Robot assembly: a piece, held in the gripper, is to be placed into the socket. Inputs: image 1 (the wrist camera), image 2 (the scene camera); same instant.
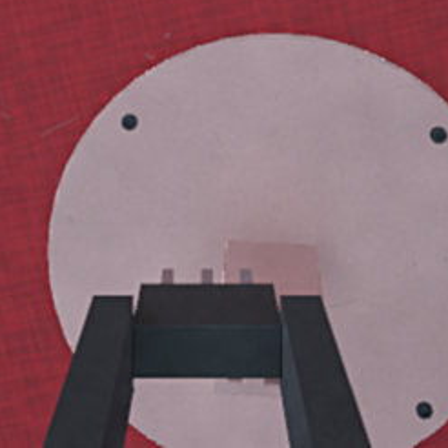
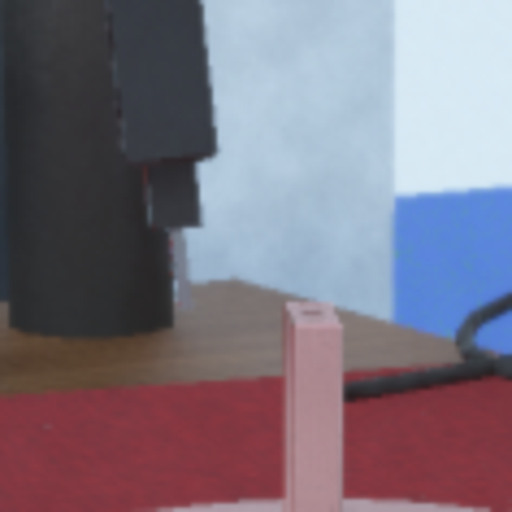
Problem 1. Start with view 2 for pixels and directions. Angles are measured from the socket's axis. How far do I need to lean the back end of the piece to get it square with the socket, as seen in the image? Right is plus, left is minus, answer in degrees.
5.8°
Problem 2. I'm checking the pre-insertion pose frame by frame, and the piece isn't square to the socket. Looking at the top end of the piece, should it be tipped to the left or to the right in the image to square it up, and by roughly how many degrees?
To the right, about 5.8°
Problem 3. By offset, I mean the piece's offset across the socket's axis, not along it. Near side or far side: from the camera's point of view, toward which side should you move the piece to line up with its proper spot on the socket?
Far side
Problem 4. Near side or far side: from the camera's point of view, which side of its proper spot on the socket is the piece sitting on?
Near side
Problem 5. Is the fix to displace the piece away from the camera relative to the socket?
Yes
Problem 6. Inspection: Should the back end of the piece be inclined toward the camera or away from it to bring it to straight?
The back end should be inclined 3.7° toward the camera.
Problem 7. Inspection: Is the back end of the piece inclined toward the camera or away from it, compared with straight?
The back end is inclined 3.7° away from the camera.
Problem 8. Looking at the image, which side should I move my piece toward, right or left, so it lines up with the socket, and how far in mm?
Right, 24 mm
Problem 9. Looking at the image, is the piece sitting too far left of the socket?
Yes
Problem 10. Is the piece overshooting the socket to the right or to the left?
left
